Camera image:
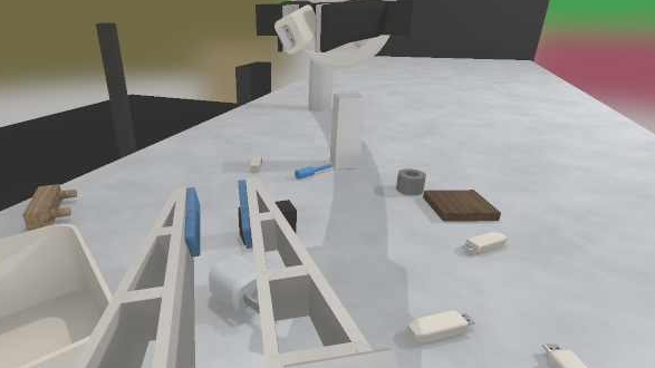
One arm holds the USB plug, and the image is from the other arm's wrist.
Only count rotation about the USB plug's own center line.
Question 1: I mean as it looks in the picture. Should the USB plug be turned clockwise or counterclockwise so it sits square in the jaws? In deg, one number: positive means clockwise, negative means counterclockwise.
26.5
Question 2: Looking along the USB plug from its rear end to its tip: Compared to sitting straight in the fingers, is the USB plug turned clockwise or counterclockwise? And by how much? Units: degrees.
26.5° clockwise
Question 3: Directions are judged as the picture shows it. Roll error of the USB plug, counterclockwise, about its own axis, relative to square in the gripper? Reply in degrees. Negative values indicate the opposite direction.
26.5
